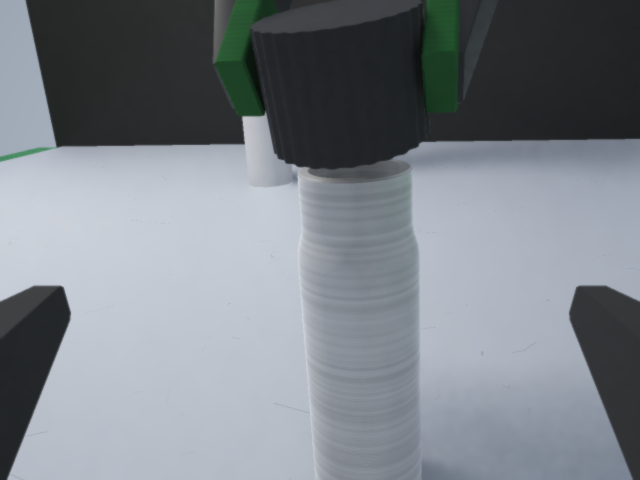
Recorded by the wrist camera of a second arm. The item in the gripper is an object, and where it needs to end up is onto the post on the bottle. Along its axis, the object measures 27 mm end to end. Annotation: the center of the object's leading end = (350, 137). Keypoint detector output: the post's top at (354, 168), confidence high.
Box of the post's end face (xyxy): [299, 157, 409, 180]
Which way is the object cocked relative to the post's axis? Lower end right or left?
Right
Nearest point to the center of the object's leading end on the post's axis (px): (352, 124)
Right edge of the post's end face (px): (409, 165)
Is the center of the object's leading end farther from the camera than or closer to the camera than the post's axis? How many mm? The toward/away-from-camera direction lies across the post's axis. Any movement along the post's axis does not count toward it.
Closer, 22.9 mm
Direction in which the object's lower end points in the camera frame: [0.15, 0.86, 0.49]
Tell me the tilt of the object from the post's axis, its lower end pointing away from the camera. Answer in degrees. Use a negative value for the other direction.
11
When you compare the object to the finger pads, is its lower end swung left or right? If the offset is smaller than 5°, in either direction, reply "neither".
neither
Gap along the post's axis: 11.8 mm
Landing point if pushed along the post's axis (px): (353, 187)
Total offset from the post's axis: 22.9 mm
